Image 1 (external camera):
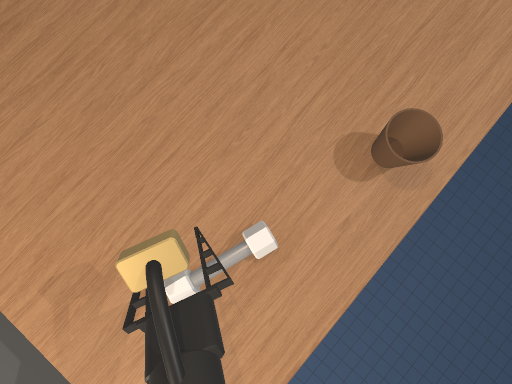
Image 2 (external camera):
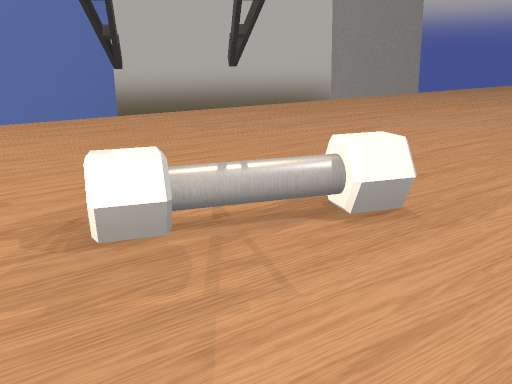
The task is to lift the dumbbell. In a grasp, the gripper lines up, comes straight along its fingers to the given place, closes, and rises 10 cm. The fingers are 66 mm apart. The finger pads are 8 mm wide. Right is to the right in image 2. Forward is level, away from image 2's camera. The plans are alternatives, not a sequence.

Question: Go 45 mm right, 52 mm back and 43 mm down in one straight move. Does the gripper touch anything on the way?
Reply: No

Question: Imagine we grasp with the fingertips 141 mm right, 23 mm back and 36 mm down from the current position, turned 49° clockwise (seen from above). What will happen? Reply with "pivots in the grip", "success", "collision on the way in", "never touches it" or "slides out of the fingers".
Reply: never touches it

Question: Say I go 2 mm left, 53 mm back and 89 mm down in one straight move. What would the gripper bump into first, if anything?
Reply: The dumbbell

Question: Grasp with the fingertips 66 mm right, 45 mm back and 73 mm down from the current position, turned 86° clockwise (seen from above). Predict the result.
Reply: It's held firmly, and lifts cleanly.

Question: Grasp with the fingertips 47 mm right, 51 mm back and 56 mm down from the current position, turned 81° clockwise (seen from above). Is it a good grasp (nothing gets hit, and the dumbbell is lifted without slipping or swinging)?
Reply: No

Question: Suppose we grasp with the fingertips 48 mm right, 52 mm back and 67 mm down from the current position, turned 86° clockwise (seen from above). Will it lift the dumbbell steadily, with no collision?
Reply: Yes.
